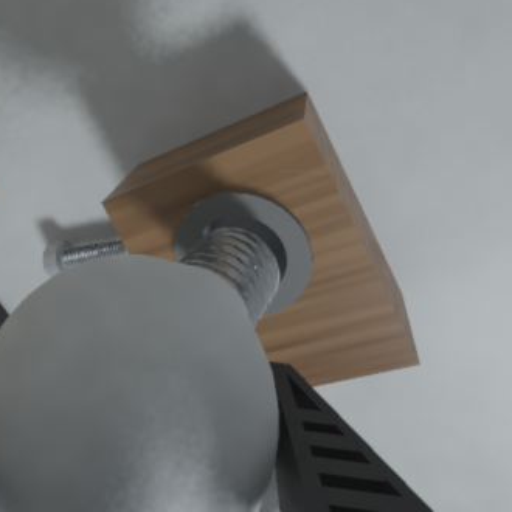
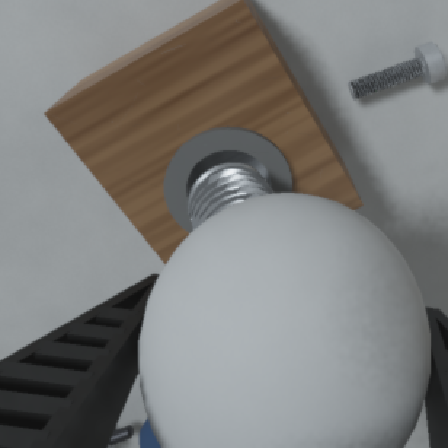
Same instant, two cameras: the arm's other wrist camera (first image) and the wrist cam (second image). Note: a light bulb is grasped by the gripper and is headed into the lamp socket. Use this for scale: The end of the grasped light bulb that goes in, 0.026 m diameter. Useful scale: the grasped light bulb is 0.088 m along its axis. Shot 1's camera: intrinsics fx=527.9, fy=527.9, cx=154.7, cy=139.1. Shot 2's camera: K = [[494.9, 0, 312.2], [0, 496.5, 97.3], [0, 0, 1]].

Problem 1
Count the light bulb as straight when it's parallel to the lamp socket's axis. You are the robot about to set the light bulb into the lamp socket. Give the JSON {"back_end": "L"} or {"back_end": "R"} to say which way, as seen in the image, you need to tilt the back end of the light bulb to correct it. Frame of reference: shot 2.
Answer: {"back_end": "L"}

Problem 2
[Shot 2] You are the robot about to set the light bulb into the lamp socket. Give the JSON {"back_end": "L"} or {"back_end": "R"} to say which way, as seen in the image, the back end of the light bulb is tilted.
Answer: {"back_end": "R"}

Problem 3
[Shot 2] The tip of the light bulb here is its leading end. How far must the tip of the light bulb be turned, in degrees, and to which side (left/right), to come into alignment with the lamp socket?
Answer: 12.8 degrees, right
